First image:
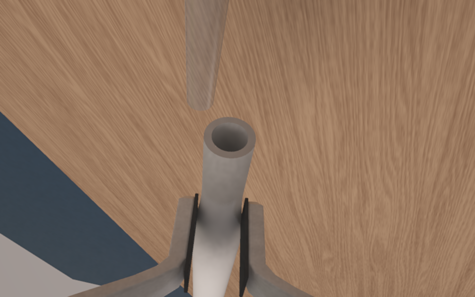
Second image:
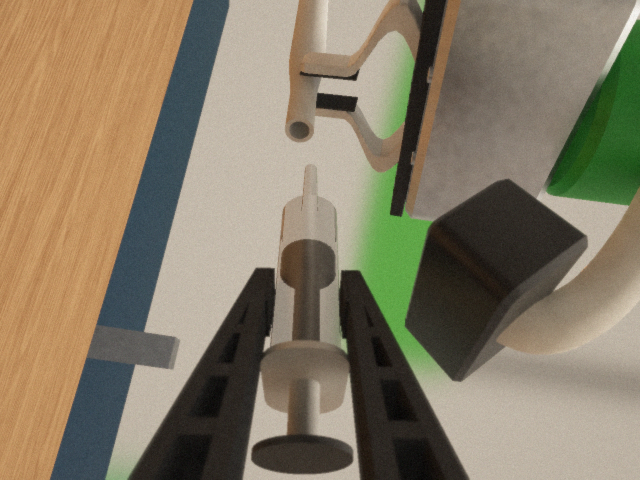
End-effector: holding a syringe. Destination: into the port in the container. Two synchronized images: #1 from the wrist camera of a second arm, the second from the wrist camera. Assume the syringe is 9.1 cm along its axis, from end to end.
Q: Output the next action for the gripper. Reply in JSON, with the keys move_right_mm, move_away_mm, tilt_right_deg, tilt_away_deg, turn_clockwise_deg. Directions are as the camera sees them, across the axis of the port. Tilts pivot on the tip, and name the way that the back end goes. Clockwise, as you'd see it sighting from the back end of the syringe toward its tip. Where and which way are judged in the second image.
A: {"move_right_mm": -5.2, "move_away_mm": -5.0, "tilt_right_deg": -1, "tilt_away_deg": 2, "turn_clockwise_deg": 0}
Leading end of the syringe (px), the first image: [200, 100]
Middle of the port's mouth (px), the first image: [229, 136]
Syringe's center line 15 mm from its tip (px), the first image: [205, 14]
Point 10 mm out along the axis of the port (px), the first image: [234, 101]
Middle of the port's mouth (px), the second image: [299, 130]
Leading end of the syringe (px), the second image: [311, 169]
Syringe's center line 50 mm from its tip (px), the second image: [307, 288]
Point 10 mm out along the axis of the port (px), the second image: [297, 147]
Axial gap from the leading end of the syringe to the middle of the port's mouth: 14 mm
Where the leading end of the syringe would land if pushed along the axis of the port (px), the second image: [312, 143]
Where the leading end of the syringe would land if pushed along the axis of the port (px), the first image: [199, 153]
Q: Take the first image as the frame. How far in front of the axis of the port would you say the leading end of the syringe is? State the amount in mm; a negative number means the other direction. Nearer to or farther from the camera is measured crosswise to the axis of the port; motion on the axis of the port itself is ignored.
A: 5
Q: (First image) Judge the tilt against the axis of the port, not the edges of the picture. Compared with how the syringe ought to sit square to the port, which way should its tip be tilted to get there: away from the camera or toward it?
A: Toward it
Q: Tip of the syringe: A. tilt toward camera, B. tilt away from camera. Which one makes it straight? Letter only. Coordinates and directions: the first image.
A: A
